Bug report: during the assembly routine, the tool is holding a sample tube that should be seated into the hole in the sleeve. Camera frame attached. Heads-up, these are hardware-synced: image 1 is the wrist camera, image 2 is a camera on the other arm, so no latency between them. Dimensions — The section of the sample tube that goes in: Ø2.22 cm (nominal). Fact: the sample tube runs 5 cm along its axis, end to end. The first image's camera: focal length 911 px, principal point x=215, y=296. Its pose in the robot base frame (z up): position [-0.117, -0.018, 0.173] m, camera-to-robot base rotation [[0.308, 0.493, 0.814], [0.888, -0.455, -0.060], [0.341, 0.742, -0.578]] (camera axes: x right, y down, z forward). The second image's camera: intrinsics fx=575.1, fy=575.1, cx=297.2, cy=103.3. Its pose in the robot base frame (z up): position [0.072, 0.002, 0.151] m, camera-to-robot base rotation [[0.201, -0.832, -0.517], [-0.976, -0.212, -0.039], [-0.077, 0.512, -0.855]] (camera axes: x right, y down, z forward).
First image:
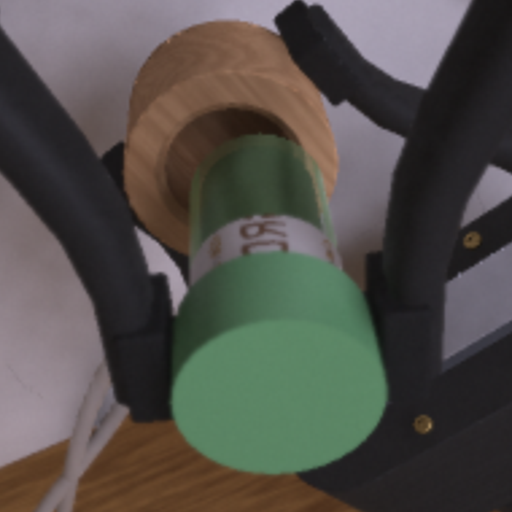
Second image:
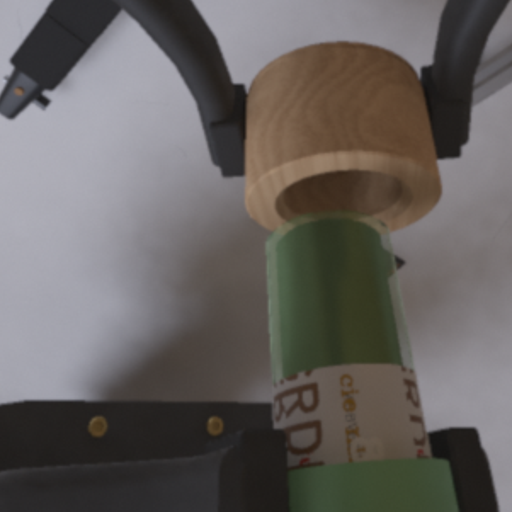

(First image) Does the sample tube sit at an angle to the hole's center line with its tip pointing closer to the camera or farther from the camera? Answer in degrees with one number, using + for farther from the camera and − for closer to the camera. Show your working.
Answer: If it were straight, the sample tube would be seen about 29° from end-on
It's seen about 32° from end-on
Its tail end leans 32 - 29 = 3° farther from the camera, so its tip points closer to the camera
So: -3

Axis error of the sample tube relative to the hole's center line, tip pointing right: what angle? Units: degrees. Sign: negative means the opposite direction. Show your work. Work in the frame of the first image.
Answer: Tip at x=256, y=190
30 mm back along its center line: x=268, y=302
If it were straight, that would be at x=272, y=295
The difference has a component of 4.3 px left
At about 7.12 px/mm, that's 4.3 / 7.12 = 0.6 mm
Its tail end leans asin(0.6 / 30) = 1° that way, so its tip points right
So: 1

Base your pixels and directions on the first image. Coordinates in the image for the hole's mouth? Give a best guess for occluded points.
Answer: x=230, y=173

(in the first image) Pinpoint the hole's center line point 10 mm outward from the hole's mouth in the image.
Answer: x=233, y=202

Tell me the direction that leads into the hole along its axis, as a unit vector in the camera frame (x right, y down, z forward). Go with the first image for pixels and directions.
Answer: [-0.03, -0.58, 0.81]

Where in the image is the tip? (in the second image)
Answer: x=327, y=235

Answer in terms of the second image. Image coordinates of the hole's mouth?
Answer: x=343, y=203

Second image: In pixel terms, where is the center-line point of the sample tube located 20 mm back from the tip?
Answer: x=340, y=352

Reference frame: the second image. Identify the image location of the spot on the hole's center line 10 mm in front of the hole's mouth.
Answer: x=348, y=254

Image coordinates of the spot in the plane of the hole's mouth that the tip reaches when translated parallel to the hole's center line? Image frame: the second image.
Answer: x=324, y=200

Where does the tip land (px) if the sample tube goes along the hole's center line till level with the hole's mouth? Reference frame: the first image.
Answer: x=254, y=170

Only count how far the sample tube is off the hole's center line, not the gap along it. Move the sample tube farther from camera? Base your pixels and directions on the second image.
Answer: Yes
